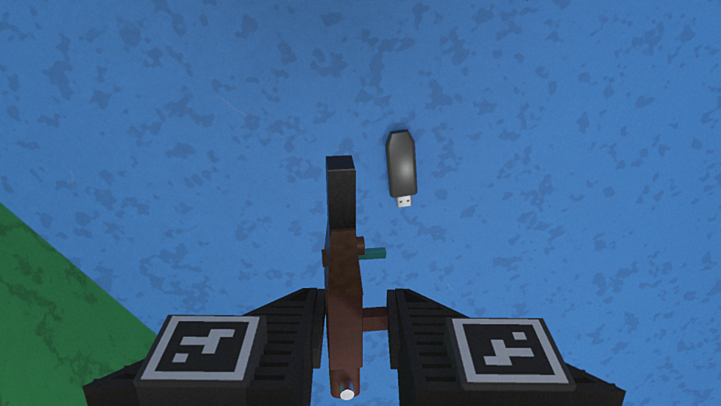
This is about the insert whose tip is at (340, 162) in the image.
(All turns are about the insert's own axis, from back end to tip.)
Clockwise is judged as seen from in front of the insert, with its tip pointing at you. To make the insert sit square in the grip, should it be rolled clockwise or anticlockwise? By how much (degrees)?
Clockwise, 6 deg

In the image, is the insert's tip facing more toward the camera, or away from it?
Toward

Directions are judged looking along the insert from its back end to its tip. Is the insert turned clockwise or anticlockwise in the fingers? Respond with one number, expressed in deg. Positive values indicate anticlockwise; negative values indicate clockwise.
-6
